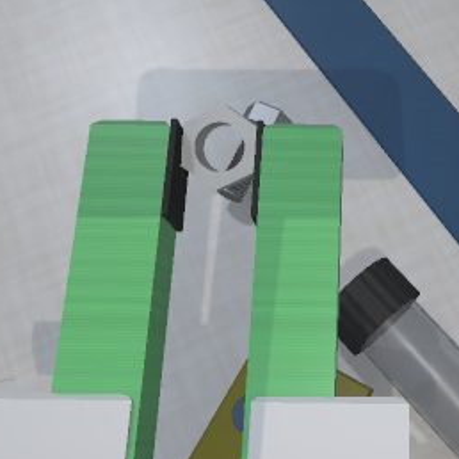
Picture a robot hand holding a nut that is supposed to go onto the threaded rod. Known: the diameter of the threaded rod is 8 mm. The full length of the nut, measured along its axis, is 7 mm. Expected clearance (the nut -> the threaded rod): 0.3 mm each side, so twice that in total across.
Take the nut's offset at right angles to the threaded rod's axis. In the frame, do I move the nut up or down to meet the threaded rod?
down
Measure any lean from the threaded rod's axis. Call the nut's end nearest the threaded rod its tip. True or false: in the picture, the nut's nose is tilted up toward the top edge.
True
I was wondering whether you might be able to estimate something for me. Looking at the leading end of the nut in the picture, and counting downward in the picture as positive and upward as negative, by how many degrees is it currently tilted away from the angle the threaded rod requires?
-20°
